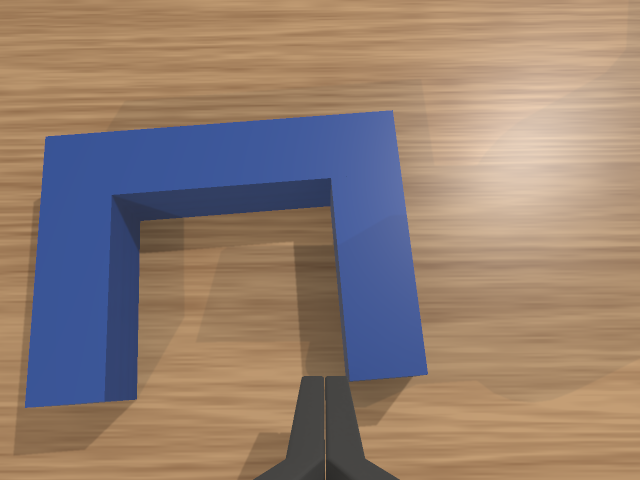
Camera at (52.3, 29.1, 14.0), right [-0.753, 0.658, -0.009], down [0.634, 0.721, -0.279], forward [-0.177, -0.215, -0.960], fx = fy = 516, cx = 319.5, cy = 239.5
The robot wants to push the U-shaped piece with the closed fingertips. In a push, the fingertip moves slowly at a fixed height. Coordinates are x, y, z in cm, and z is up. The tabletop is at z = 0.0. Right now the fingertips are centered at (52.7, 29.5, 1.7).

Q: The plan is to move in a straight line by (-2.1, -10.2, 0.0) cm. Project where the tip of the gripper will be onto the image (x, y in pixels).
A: (139, 70)

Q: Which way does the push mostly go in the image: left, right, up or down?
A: up

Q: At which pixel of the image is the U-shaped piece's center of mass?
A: (230, 231)

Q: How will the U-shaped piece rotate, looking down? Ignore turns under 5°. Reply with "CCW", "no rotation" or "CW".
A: no rotation
